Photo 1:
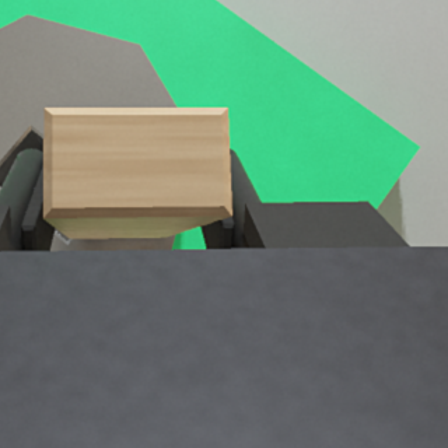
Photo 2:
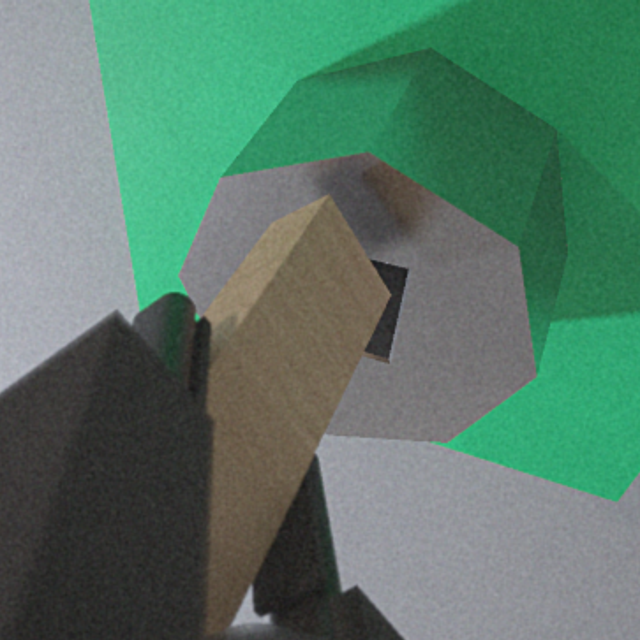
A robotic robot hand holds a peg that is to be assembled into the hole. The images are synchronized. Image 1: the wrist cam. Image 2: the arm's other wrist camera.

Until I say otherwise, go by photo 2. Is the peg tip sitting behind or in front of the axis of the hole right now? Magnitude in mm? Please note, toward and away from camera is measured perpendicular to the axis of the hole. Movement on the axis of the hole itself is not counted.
17.7 mm in front
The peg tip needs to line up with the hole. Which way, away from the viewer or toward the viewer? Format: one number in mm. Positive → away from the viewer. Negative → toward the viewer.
17.7
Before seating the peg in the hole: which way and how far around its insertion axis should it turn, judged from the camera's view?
clockwise 39°
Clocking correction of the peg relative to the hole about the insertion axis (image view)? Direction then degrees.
CW 39 deg
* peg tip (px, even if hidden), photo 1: (117,210)
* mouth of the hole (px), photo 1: (48,183)
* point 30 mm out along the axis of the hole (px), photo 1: (31,161)
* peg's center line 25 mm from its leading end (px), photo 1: (121,201)
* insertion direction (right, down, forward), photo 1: [-0.01, 0.21, 0.98]
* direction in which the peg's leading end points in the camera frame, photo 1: [-0.07, 0.16, 0.98]
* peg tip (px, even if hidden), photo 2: (333,255)
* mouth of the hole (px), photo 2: (359,308)
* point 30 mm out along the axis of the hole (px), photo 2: (313,402)
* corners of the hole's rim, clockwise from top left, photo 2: (327,251), (407,271), (387,361), (318,340)
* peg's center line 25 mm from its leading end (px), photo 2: (288,330)
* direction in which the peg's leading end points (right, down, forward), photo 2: [0.42, -0.67, 0.61]
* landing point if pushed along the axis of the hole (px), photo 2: (347,231)
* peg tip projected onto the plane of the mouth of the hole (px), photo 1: (118,214)
